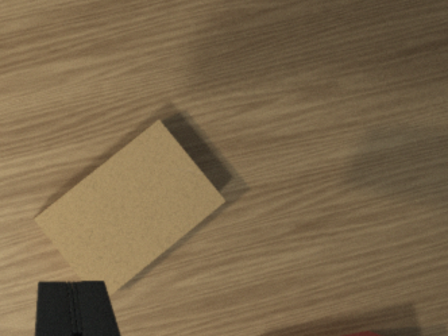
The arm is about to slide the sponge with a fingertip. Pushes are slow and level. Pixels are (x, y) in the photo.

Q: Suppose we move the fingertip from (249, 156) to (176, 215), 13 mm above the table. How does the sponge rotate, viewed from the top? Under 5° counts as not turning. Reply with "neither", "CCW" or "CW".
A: CW

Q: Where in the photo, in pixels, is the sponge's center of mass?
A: (125, 209)

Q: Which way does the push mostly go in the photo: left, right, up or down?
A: left
